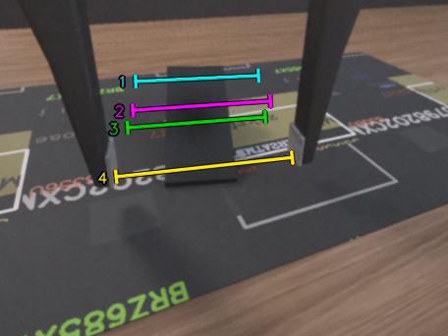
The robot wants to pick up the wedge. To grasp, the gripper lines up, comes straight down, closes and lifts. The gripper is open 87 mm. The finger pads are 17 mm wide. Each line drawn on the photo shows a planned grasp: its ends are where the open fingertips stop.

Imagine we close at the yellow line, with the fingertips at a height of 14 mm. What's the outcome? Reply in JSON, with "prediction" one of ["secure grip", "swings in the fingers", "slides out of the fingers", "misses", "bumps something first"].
{"prediction": "misses"}
